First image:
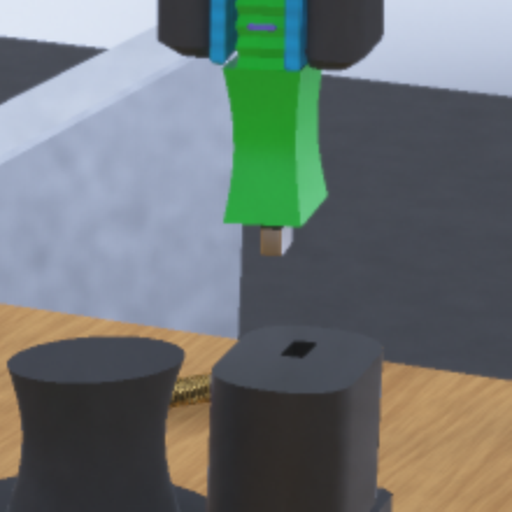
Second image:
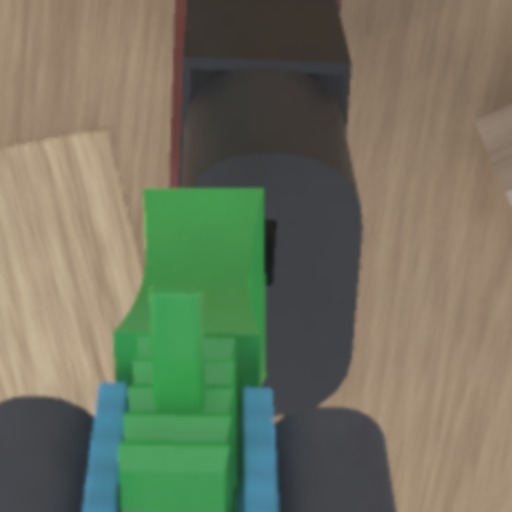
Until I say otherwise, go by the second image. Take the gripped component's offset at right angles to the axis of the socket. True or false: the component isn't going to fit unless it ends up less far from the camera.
False
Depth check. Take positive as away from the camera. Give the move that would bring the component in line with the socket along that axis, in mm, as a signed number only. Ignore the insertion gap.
+7.3
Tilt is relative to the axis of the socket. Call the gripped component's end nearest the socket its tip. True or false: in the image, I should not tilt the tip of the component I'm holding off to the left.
False
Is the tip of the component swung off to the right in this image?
Yes.
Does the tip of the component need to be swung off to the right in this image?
No.
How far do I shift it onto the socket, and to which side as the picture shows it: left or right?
4.9 mm to the right
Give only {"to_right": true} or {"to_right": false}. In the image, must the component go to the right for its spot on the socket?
{"to_right": true}
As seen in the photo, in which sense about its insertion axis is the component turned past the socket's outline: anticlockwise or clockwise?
anticlockwise
